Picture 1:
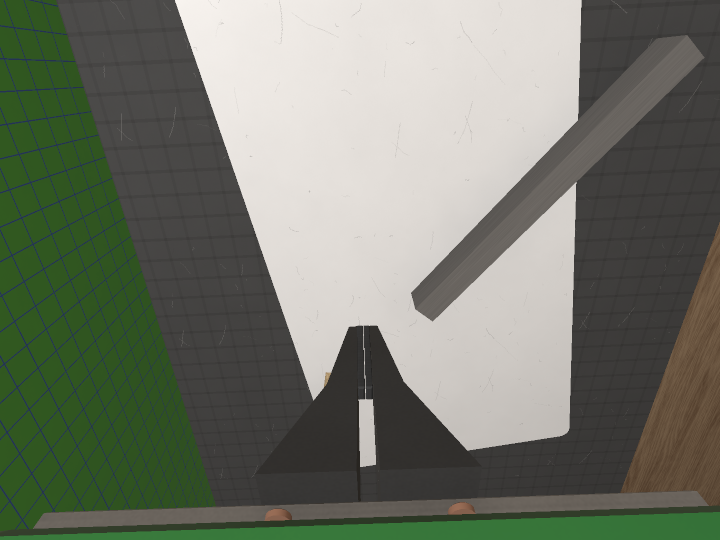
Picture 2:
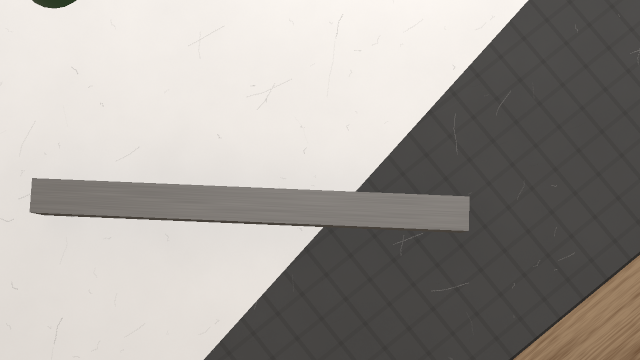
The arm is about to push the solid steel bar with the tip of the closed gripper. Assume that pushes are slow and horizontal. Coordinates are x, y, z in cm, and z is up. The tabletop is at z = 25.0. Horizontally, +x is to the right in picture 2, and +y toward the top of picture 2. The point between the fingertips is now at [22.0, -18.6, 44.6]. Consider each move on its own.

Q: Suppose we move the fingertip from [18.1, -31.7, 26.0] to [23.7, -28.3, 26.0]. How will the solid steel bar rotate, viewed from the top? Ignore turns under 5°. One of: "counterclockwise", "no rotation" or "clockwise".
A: clockwise

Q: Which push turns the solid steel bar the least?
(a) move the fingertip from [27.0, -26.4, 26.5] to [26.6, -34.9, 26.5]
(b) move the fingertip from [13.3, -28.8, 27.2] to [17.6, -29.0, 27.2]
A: (b)
